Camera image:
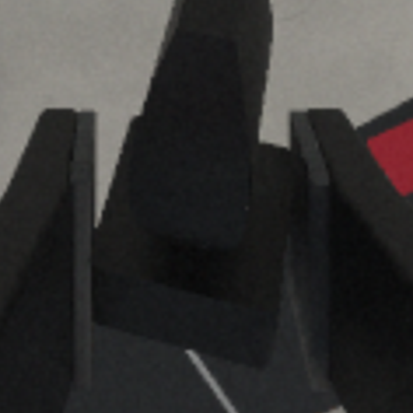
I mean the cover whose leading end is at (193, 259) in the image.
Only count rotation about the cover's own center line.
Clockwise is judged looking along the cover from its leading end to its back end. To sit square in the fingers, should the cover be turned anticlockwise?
No
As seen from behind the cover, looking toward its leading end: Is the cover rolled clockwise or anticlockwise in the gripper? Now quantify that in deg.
Clockwise, 14°
